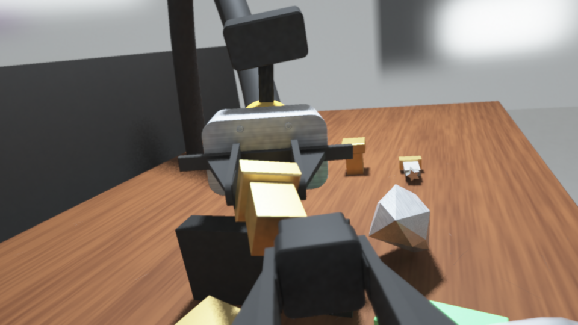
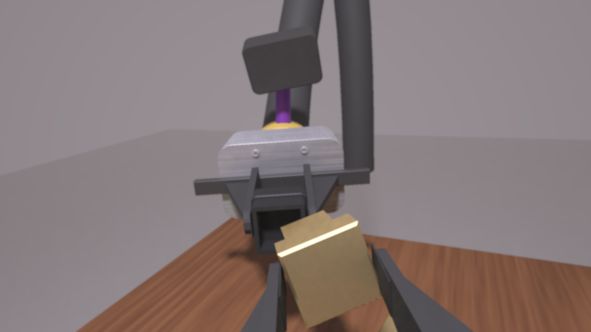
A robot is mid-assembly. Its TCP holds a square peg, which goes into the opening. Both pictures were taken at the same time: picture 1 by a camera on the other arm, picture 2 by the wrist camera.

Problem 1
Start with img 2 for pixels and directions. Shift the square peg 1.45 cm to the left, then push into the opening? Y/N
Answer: No. Swing the square peg's back end 8° to the left and 10° further from the camera, pivoting on its tip. Roll it 16° clockwise, as seen from its back end. Then make that move, and push it straight in.

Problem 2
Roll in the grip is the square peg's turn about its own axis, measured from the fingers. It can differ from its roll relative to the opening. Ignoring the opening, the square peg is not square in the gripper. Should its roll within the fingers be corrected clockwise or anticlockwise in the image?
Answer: Clockwise

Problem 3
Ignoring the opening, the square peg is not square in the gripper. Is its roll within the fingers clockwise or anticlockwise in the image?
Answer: Anticlockwise

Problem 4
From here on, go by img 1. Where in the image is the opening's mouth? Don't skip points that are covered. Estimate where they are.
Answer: [314, 244]

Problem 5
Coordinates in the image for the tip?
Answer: [278, 236]

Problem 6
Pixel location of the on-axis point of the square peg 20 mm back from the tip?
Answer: [271, 210]

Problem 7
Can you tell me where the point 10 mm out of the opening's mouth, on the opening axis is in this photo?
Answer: [311, 232]

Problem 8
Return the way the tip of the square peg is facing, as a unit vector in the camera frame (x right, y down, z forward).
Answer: [0.20, 0.46, -0.86]

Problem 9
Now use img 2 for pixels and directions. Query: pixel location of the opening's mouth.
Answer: [280, 230]

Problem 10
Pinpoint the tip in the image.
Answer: [309, 239]

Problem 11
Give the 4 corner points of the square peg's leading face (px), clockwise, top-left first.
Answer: [280, 227], [323, 210], [338, 251], [296, 268]

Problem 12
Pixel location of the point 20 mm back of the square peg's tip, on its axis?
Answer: [318, 253]

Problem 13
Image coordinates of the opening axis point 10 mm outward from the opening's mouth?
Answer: [279, 239]

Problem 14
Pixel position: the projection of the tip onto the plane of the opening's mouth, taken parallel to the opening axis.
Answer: [308, 229]

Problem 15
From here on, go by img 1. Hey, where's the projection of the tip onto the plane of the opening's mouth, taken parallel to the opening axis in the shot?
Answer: [279, 250]
